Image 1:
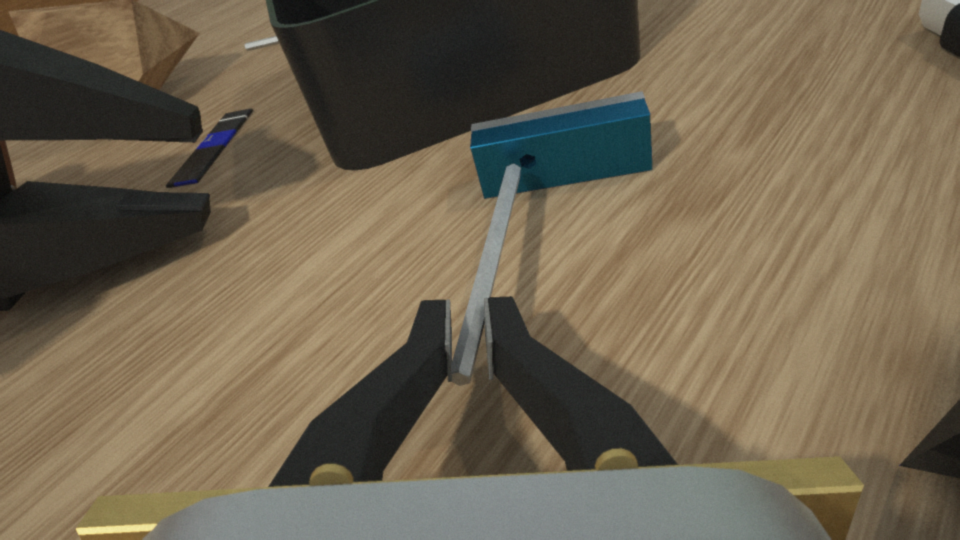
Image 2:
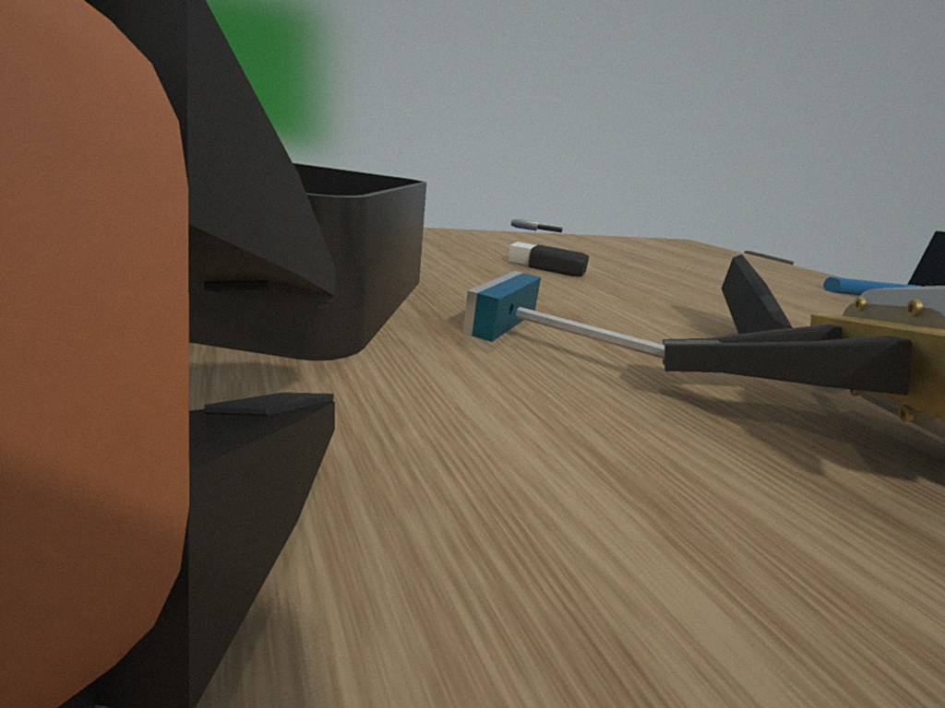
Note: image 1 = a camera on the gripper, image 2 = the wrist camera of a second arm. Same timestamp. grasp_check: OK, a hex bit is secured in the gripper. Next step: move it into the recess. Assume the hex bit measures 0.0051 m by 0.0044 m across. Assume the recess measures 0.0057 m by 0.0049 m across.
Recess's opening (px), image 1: (527, 161)
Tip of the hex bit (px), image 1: (513, 170)
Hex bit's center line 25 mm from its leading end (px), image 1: (501, 216)
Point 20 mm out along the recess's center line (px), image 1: (529, 197)
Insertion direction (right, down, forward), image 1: [0.04, -0.66, 0.75]
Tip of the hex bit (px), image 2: (517, 312)
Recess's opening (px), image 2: (511, 309)
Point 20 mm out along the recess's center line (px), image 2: (552, 320)
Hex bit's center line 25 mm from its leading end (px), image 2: (569, 326)
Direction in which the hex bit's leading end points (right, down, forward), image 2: [-0.82, -0.29, 0.50]
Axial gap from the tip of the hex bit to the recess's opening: 0.005 m
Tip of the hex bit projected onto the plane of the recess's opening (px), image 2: (507, 309)
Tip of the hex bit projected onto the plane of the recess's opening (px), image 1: (513, 161)

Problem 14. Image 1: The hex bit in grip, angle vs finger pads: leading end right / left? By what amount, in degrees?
13° right

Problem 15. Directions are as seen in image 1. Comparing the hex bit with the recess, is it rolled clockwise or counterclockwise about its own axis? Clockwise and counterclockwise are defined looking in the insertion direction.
Clockwise

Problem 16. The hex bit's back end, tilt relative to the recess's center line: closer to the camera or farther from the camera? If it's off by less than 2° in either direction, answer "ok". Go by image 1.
ok

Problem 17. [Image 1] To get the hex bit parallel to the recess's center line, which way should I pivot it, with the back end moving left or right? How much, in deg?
8° right

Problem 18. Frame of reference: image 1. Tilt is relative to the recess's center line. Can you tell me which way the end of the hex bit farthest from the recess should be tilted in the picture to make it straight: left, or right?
Right
